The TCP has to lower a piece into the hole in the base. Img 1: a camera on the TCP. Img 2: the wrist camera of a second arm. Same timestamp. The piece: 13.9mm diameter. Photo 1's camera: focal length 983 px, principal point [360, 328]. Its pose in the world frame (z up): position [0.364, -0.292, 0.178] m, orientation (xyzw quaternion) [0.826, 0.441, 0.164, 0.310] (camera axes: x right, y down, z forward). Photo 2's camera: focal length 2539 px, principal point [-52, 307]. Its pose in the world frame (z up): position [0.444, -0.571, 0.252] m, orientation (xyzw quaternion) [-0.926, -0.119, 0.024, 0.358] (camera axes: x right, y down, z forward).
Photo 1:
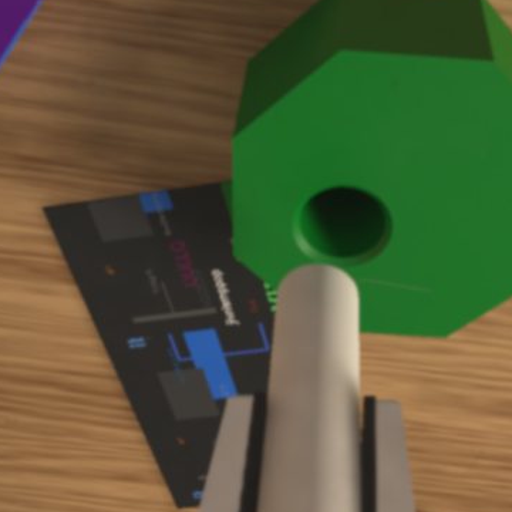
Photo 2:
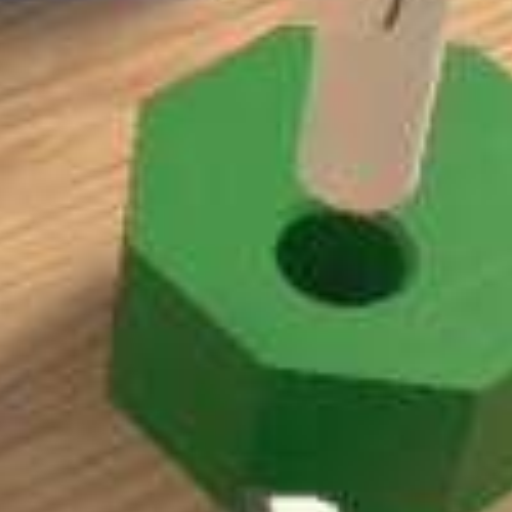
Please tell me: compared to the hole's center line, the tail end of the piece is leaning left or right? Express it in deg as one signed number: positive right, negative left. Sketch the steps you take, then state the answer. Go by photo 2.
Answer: Tip at [356, 170]
10 mm back along its center line: [368, 104]
If it were straight, that would be at [370, 107]
The difference has a component of 3.0 px left
At about 9.03 px/mm, that's 3.0 / 9.03 = 0.3 mm
Its tail end leans asin(0.3 / 10) = 2° that way, so its tip points right
So: -2

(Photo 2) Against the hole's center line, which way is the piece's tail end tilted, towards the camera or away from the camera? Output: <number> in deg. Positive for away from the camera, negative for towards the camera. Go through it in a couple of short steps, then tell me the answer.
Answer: Tip at [356, 170]
10 mm back along its center line: [368, 104]
If it were straight, that would be at [370, 107]
The difference has a component of 2.4 px away from the camera
At about 6.04 px/mm, that's 2.4 / 6.04 = 0.4 mm
Its tail end leans asin(0.4 / 10) = 2° that way, so its tip points towards the camera
So: +2

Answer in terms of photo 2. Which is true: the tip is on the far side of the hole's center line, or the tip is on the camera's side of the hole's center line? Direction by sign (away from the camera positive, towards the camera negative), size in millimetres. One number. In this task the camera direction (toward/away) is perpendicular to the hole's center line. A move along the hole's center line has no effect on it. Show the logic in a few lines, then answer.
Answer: Photo 2: tip at [356, 170], hole at [341, 251]
Photo 1: tip at [317, 297], hole at [342, 227]
Let g be the gap along the axis, d the offset away from photo 2's camera, and s the offset to the right in photo 2
s ≈ -0.4 mm
In photo 2 it looks 9.4 mm out along the axis: 0.7 g + 0.71 d = 9.4
In photo 1 it looks 12.1 mm out along the axis: 0.58 g - 0.46 d + 0.67 s = 12.1
Solving: g = 17.9 mm, d = -4.4 mm
So: -4.4
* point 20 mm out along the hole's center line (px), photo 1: [340, 295]
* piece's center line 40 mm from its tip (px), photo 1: [311, 467]
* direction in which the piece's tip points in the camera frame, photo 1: [-0.01, -0.62, 0.79]
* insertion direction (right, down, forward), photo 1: [0.00, -0.66, 0.75]
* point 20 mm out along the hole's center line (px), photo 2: [368, 132]
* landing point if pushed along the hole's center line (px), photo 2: [332, 276]
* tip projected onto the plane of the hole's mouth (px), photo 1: [321, 236]
